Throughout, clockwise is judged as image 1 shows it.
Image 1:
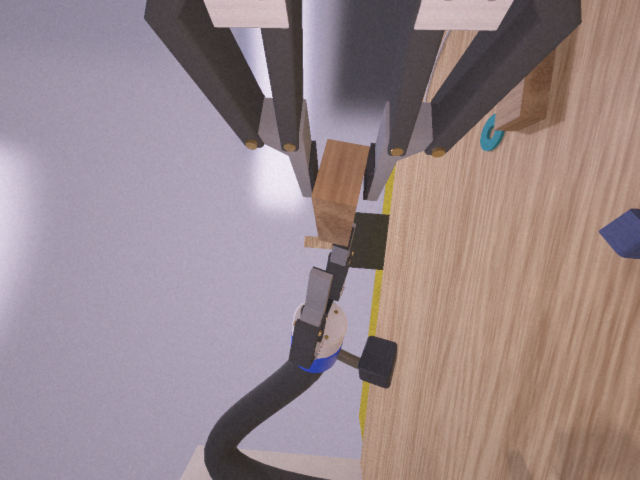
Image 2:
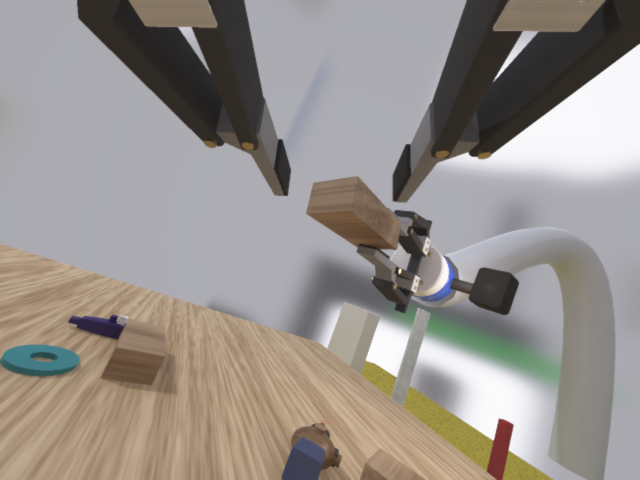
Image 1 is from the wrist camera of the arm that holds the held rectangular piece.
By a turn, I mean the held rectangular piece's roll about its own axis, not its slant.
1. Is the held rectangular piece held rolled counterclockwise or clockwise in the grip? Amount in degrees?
Clockwise, 9.3 deg
